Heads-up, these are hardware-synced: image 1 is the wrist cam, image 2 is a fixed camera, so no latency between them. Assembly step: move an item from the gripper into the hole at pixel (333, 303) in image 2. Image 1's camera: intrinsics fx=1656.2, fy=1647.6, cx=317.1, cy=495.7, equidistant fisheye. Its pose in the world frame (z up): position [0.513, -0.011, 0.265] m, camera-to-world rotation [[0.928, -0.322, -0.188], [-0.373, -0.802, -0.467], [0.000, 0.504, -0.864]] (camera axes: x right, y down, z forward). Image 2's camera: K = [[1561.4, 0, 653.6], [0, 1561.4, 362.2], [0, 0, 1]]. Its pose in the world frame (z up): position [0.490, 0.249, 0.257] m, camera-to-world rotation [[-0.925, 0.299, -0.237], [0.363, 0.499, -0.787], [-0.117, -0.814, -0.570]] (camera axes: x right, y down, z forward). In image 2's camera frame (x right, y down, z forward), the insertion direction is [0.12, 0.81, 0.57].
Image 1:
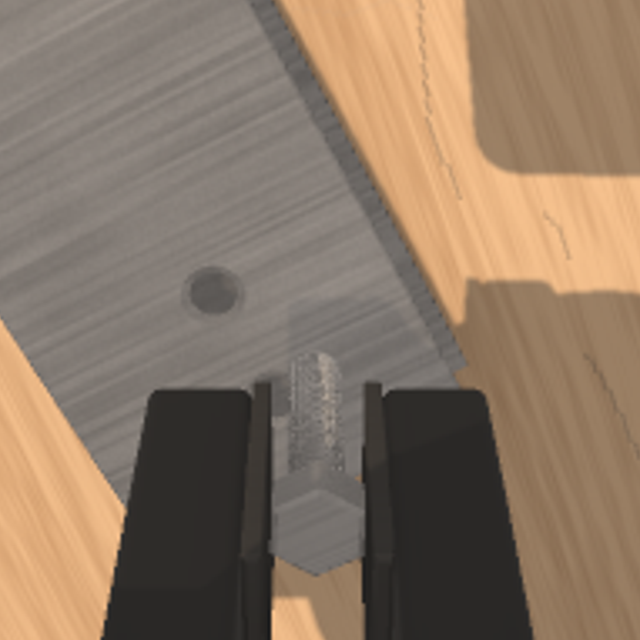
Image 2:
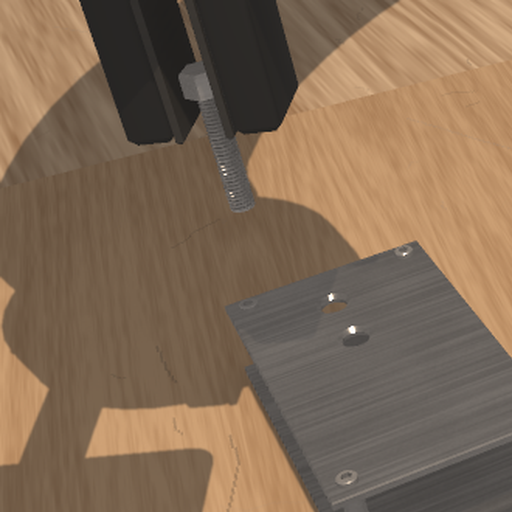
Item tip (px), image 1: (315, 372)
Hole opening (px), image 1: (275, 400)
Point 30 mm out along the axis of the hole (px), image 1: (270, 502)
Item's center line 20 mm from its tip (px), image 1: (316, 460)
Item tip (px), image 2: (243, 206)
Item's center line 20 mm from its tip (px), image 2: (219, 128)
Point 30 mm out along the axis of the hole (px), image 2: (305, 203)
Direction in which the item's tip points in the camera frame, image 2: [0.13, 0.83, 0.54]
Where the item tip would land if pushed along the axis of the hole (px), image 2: (290, 362)
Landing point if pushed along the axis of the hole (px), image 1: (315, 235)
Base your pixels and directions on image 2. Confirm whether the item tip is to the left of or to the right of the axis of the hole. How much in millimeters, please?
14.3 mm left
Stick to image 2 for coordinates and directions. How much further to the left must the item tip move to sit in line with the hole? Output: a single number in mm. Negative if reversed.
-14.3
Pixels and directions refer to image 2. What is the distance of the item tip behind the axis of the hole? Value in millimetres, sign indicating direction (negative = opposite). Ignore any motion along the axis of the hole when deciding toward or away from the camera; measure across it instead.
-22.8
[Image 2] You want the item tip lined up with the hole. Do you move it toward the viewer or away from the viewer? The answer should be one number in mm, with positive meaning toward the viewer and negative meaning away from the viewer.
-22.8
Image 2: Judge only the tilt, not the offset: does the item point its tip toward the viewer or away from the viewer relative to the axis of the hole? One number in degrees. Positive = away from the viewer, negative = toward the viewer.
-2
